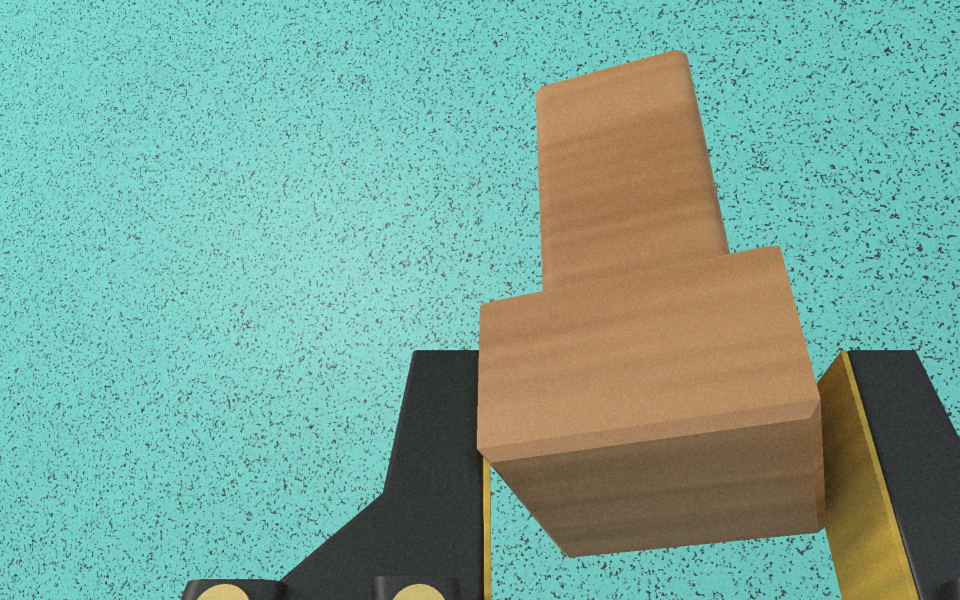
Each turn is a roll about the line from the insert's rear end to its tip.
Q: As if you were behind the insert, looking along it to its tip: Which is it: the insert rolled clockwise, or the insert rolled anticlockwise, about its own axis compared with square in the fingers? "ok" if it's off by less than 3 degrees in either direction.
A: Anticlockwise
